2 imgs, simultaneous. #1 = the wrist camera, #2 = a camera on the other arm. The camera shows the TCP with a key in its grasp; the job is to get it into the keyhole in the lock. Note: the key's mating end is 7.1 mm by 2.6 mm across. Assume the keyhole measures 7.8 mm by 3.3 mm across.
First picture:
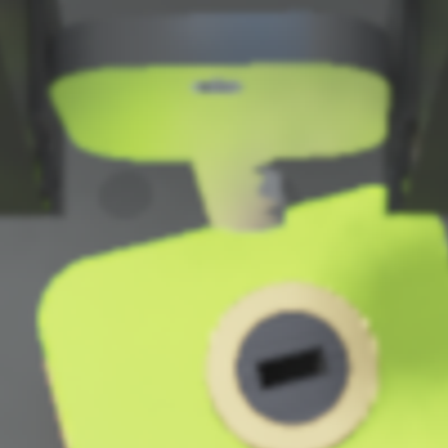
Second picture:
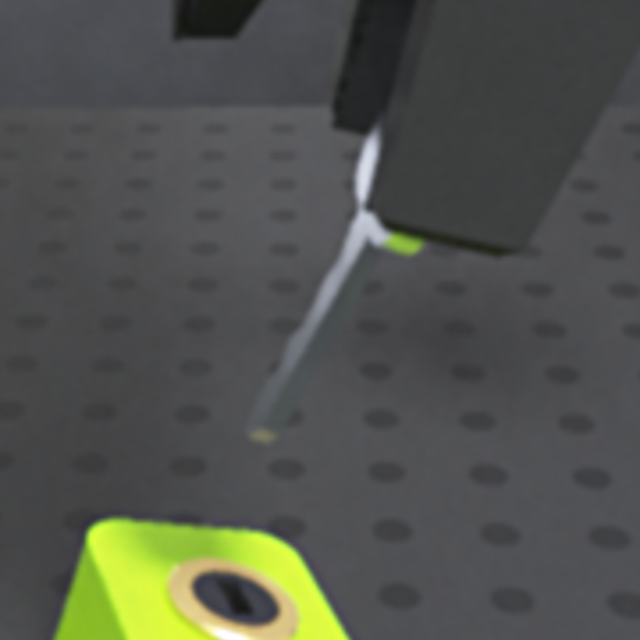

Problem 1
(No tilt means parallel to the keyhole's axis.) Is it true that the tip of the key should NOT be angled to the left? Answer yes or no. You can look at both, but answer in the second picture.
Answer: yes

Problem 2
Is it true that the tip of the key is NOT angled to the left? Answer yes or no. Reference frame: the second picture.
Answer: no

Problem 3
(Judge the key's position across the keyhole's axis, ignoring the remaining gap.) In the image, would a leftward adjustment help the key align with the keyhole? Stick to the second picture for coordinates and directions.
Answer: No

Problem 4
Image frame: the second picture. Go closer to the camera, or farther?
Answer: Farther.

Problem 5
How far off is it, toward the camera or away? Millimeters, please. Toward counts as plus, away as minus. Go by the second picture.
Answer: +6.7 mm

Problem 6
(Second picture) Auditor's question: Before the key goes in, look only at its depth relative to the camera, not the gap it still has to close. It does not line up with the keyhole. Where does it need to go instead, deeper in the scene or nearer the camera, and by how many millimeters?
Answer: Deeper in the scene, 6.7 mm

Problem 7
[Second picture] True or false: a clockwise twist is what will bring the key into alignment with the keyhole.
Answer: False

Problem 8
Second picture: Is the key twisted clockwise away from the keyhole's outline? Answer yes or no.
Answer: Yes

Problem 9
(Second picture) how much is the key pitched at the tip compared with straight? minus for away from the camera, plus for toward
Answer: -2°

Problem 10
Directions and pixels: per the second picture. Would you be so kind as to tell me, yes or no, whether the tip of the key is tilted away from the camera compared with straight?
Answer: Yes

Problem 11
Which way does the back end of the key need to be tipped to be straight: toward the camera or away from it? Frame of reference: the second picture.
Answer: The back end needs to be tipped away from the camera.
